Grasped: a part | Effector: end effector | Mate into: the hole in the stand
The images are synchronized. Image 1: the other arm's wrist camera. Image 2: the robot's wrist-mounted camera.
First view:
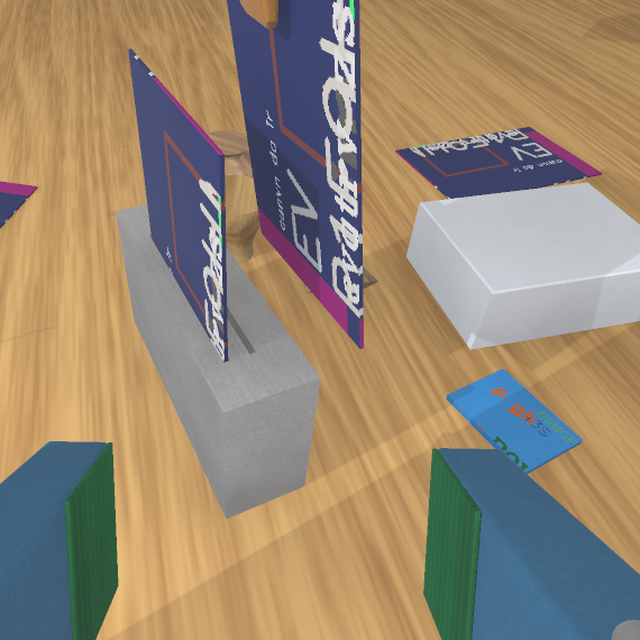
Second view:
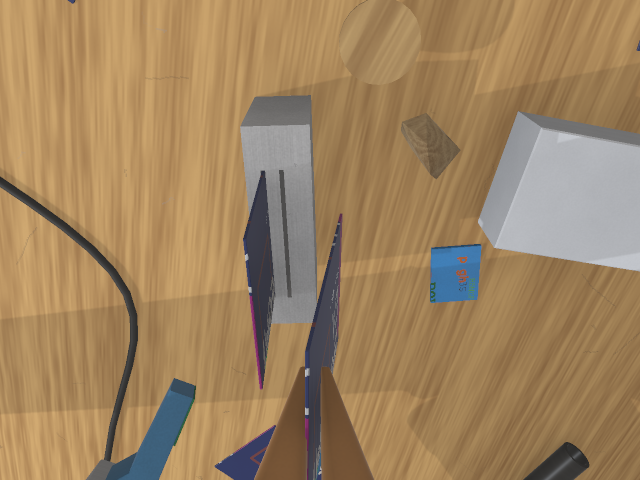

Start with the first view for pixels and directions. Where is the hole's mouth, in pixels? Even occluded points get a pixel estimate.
(208, 283)

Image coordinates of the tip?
(305, 283)

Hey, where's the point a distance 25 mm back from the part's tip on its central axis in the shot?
(297, 195)

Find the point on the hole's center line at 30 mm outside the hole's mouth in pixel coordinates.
(204, 182)

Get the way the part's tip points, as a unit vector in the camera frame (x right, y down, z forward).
[0.14, 0.74, 0.66]

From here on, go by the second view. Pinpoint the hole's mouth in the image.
(285, 237)

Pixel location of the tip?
(339, 279)

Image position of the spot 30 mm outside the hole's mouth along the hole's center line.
(280, 280)

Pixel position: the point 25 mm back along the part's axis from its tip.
(332, 312)

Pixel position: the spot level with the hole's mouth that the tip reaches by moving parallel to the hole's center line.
(338, 271)

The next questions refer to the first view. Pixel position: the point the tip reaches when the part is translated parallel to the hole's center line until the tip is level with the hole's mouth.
(304, 299)

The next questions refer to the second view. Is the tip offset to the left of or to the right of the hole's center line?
right

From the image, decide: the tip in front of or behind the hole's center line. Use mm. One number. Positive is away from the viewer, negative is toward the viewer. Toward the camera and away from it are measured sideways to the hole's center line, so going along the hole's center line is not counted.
+14.8

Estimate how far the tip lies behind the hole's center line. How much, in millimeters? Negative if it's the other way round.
+14.8

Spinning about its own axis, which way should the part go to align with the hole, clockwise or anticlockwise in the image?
It should go anticlockwise.

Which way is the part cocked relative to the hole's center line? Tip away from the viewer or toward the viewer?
away

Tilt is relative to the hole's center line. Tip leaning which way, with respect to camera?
Away from the camera.

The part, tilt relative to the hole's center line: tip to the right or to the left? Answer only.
right

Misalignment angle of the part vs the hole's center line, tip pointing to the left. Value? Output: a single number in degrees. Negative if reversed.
-7

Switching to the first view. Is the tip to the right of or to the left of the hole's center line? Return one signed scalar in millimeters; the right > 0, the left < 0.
+24.9

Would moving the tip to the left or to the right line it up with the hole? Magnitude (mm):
24.9 mm left

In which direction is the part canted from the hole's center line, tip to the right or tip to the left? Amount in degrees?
9 degrees right

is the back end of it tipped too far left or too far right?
left
